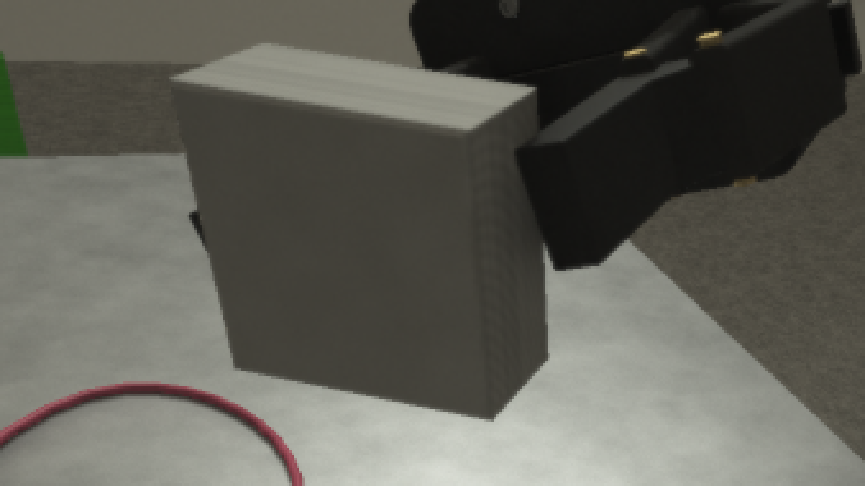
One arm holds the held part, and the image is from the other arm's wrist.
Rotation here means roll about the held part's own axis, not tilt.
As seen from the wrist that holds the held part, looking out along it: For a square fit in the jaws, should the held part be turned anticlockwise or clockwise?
Clockwise
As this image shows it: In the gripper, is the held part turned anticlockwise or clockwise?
Clockwise
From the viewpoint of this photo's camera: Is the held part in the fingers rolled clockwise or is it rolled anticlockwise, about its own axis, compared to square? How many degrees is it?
19° clockwise
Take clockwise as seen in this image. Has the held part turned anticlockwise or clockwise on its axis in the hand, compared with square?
Clockwise
